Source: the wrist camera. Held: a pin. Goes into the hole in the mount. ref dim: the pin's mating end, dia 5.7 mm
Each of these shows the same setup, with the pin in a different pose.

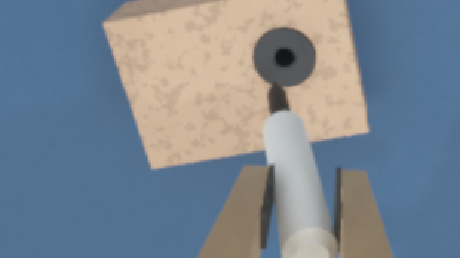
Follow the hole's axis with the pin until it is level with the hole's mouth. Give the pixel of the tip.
(279, 58)
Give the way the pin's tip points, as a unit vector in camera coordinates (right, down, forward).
[-0.17, -0.39, 0.91]

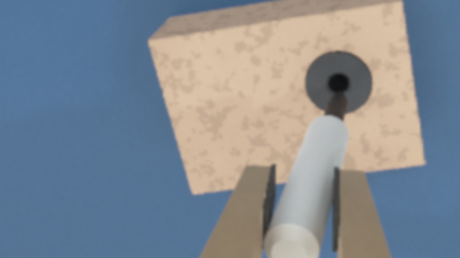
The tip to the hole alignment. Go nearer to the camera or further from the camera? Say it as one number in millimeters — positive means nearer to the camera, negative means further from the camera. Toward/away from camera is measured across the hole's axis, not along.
+0.2
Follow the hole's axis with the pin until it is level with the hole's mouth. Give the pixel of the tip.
(342, 85)
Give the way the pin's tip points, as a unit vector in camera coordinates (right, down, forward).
[0.14, -0.34, 0.93]

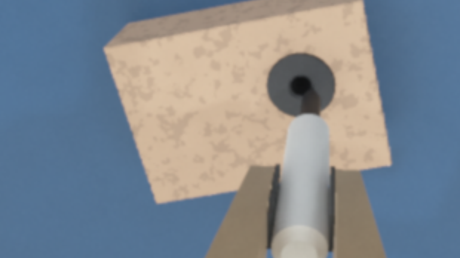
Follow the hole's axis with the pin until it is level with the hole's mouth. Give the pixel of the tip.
(312, 87)
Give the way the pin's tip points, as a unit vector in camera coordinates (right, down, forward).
[0.00, -0.36, 0.93]

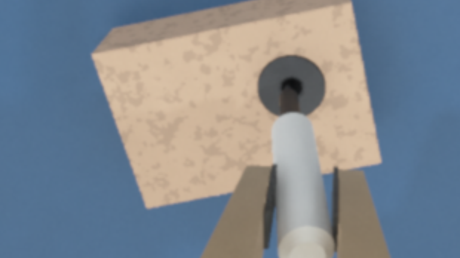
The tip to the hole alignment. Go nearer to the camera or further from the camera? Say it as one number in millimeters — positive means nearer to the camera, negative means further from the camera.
-2.0
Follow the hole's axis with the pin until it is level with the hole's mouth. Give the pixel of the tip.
(287, 82)
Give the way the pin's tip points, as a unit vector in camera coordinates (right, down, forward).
[-0.11, -0.37, 0.92]

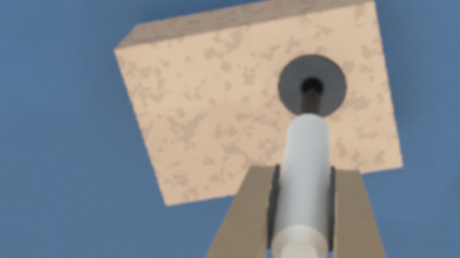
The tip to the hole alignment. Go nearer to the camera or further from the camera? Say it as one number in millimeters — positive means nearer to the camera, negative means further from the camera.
0.0
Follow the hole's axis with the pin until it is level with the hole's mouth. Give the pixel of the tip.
(312, 88)
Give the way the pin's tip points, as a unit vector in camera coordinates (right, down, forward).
[0.00, -0.36, 0.93]

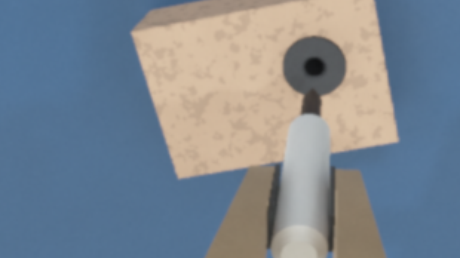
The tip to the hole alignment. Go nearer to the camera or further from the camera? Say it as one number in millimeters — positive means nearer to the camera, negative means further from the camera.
+0.2
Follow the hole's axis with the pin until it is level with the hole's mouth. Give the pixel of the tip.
(314, 68)
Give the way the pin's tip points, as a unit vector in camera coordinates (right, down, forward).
[0.01, -0.35, 0.94]

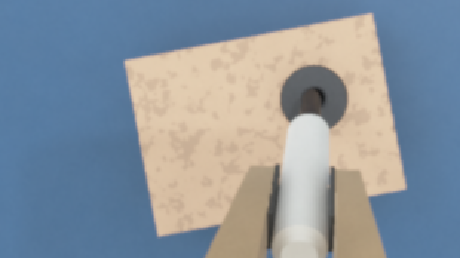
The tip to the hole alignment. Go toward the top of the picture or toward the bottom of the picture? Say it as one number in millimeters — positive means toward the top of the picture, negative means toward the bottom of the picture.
-3.3
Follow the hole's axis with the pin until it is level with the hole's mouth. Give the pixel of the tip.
(312, 88)
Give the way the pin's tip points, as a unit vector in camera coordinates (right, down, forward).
[0.00, -0.36, 0.93]

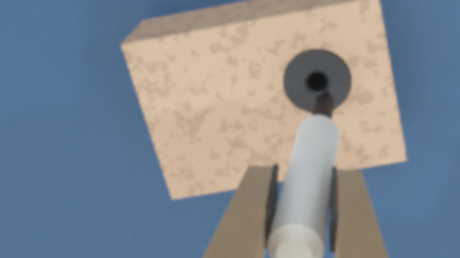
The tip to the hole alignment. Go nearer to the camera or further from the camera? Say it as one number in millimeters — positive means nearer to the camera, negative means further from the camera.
+1.3
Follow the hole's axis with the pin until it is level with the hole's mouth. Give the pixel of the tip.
(327, 87)
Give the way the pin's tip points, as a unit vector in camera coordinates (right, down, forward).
[0.07, -0.35, 0.94]
